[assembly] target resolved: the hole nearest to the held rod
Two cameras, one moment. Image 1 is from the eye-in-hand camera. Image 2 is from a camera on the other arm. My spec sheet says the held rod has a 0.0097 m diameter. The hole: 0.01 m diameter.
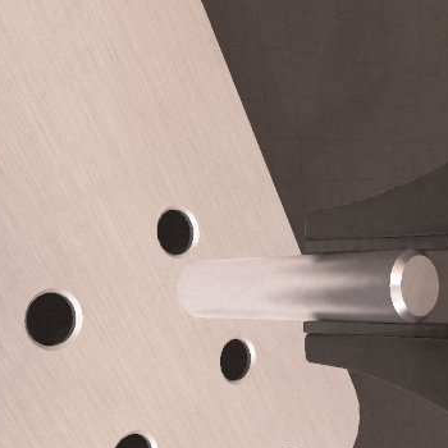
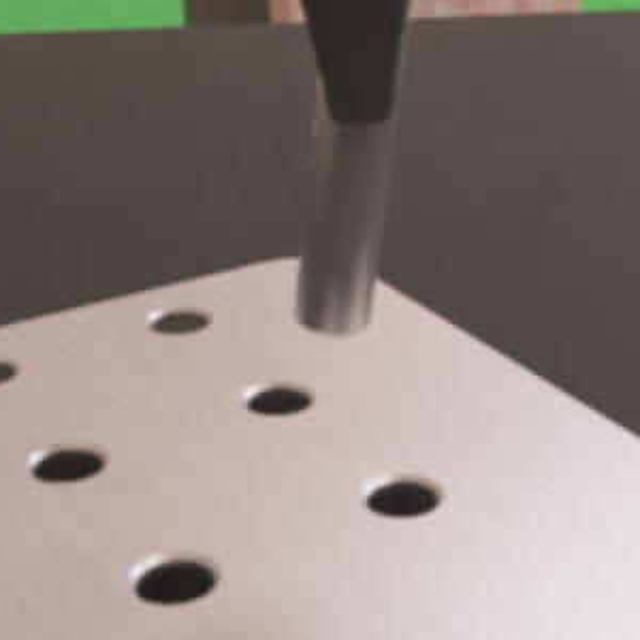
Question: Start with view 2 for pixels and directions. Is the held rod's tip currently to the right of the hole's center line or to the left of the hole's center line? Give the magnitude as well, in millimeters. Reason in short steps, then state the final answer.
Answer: Tip at (331, 324), hole at (402, 495)
Gap along the axis ≈ 28.4 mm
Pushed straight in, it lands at (334, 519)
Its miss has a component of 67.8 px to the left
Scale that way ≈ 7.47 px/mm
Offset = 67.8 / 7.47 = 9.1 mm
Answer: 9.1 mm left
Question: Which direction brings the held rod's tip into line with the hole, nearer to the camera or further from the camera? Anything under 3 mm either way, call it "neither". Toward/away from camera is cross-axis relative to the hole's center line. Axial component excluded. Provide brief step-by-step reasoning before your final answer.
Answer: View 2: tip at (331, 324), hole at (402, 495)
View 1: tip at (198, 289), hole at (54, 319)
Let g be the gap along the axis, d the offset away from view 2's camera, and s the offset to the right in view 2
s ≈ -9.1 mm
In view 2 it looks 21.1 mm out along the axis: 0.85 g + 0.52 d + 0.01 s = 21.1
In view 1 it looks -6.1 mm across the axis (down is positive): 1.0 d + 0.05 s = -6.1
Solving: g = 28.4 mm, d = -5.6 mm
Answer: further
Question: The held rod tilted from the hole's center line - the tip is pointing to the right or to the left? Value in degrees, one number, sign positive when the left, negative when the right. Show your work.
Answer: Tip at (331, 324)
20 mm back along its center line: (348, 175)
If it were straight, that would be at (328, 174)
The difference has a component of 20.2 px to the right
At about 8.31 px/mm, that's 20.2 / 8.31 = 2.4 mm
Its tail end leans asin(2.4 / 20) = 7° that way, so its tip points to the left
Answer: 7
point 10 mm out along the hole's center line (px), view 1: (87, 320)
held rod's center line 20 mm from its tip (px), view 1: (274, 288)
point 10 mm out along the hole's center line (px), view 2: (402, 430)
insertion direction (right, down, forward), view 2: [-0.01, 0.93, 0.36]
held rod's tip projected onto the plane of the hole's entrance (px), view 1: (98, 289)
